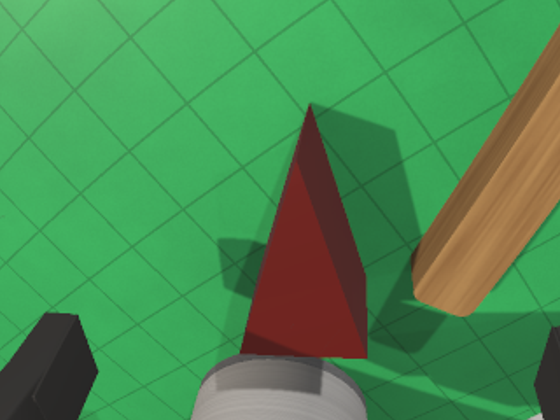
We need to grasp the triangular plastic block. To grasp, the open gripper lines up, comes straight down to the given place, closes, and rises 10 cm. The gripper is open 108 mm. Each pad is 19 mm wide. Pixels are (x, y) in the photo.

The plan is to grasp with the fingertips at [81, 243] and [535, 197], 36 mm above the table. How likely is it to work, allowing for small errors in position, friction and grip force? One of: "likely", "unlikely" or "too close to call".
too close to call
